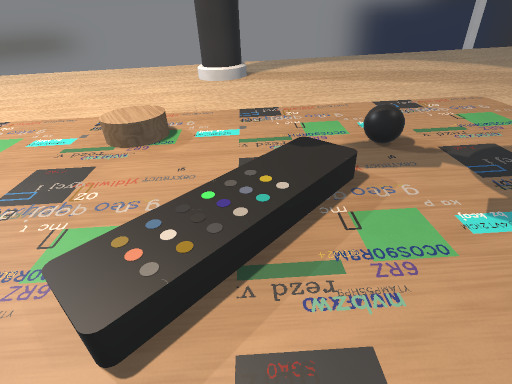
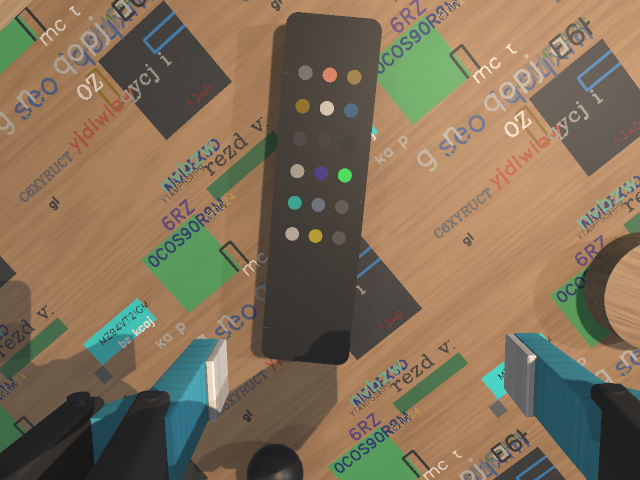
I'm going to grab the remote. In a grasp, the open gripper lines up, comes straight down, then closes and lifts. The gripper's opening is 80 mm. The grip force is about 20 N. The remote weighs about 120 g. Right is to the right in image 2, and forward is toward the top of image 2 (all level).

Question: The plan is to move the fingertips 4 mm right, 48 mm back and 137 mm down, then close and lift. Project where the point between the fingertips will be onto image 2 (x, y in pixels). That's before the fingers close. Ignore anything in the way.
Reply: (353, 352)

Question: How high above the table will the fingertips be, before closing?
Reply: 7 mm

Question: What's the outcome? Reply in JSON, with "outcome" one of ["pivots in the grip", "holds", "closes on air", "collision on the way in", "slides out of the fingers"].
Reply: {"outcome": "collision on the way in"}

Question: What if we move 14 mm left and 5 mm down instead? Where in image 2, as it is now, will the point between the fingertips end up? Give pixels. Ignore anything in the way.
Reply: (316, 357)

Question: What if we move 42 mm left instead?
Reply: (219, 362)

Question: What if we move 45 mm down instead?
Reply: (356, 317)

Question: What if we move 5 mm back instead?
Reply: (365, 380)

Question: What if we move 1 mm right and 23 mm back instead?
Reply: (366, 438)

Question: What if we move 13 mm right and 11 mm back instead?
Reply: (410, 398)

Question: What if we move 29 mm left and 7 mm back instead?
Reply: (264, 386)

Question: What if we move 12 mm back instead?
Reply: (364, 403)
